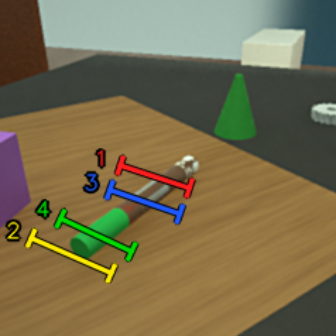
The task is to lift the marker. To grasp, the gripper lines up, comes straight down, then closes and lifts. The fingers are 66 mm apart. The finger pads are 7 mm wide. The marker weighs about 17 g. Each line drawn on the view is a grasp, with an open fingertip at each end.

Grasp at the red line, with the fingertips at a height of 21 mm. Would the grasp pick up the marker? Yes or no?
No
